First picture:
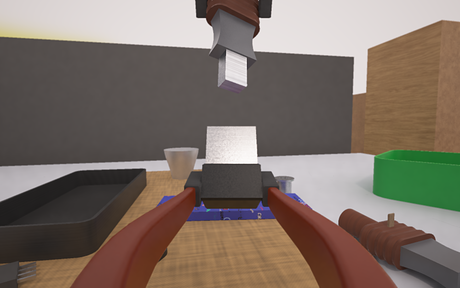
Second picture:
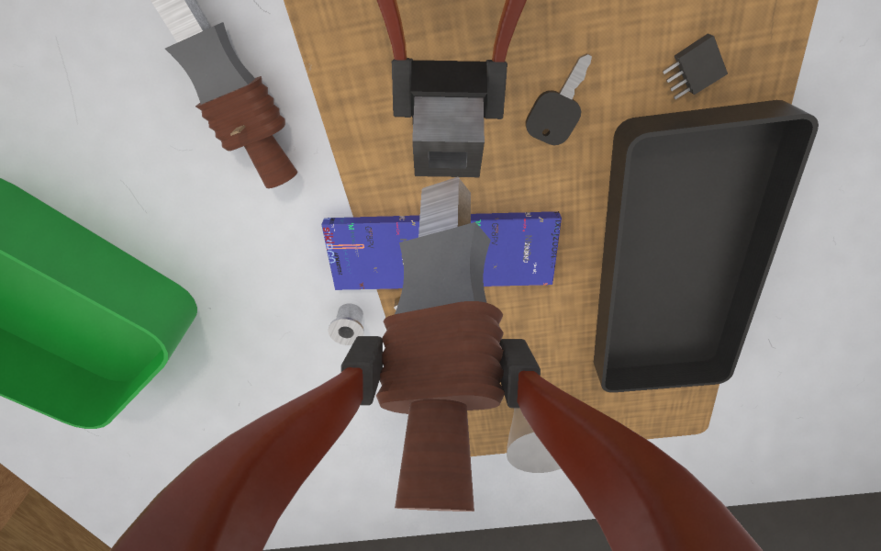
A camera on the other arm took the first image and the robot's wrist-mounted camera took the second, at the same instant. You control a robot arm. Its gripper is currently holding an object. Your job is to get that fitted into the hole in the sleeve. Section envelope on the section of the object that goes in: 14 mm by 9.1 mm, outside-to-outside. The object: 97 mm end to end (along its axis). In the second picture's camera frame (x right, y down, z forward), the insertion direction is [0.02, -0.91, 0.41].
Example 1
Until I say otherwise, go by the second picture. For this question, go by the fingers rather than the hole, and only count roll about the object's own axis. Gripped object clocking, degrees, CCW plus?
+29°
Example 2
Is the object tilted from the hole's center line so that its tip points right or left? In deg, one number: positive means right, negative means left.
1
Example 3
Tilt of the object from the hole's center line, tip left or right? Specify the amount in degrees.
right, 1°
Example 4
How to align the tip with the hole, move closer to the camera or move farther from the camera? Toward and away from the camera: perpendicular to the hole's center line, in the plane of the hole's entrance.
farther
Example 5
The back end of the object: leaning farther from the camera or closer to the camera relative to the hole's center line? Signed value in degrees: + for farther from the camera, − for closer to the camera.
-3
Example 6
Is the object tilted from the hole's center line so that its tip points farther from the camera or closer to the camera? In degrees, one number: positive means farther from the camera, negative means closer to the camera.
3
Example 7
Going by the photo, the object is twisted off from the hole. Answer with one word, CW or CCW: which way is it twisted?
CCW
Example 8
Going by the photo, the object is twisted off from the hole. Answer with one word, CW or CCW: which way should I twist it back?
CW
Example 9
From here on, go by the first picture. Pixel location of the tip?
(232, 86)
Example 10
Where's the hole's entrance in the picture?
(231, 135)
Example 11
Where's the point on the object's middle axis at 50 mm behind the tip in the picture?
(233, 21)
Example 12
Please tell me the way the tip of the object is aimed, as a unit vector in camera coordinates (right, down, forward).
[-0.02, 0.93, -0.36]
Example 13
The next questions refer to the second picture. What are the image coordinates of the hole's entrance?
(447, 160)
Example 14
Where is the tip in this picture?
(446, 189)
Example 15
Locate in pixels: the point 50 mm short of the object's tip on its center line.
(441, 327)
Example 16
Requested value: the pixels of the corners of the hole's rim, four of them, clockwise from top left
(428, 151), (467, 152), (466, 168), (428, 167)
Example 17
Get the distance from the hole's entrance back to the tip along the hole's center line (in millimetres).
23.7 mm
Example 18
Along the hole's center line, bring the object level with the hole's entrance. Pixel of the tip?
(447, 134)
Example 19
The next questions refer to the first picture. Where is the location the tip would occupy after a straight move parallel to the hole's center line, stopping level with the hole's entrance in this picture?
(232, 123)
